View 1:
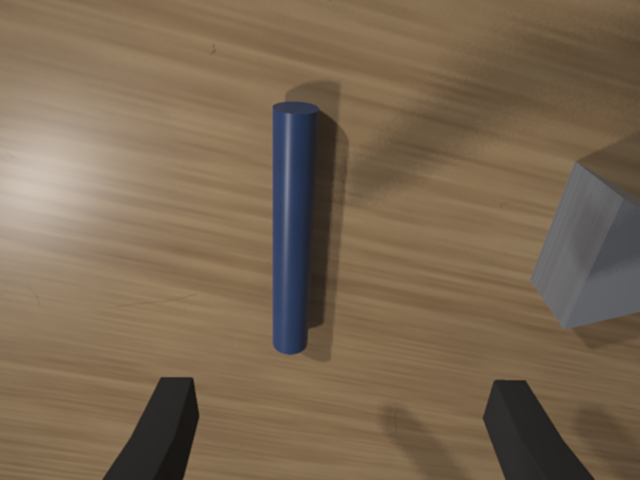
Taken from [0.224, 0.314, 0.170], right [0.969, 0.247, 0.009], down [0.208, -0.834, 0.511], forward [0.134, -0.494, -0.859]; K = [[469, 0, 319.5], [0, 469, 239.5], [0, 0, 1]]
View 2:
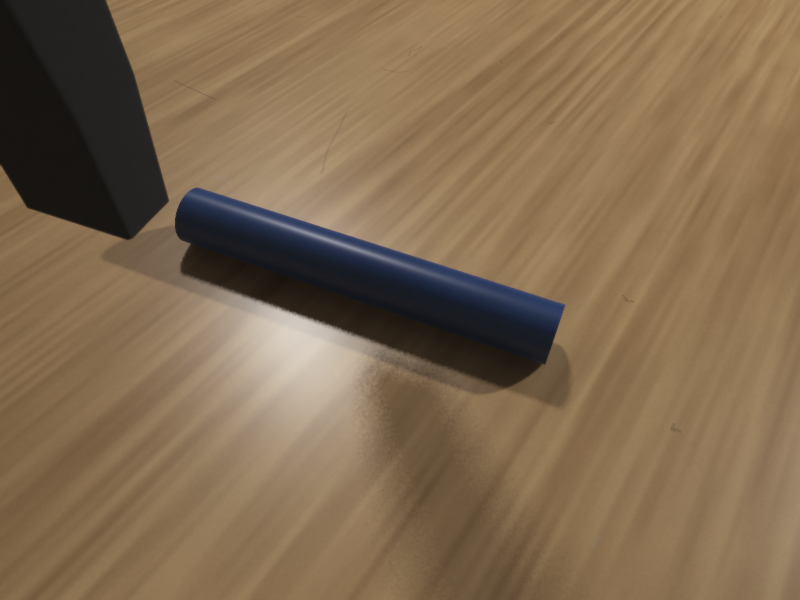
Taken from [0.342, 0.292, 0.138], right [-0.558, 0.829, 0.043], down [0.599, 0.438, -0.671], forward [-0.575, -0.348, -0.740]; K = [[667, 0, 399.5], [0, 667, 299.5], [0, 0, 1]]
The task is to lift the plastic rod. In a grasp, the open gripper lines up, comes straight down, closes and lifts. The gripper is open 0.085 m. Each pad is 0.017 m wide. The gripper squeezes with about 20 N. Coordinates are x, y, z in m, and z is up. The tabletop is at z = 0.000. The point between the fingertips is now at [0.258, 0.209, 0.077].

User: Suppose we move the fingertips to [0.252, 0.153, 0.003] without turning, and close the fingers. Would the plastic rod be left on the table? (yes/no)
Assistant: yes

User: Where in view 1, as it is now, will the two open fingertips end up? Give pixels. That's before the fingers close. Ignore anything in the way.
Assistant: [203, 350] and [379, 352]

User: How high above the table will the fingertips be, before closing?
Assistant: 0.003 m

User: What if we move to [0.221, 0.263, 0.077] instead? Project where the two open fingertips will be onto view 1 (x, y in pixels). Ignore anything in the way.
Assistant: [55, 209] and [435, 215]
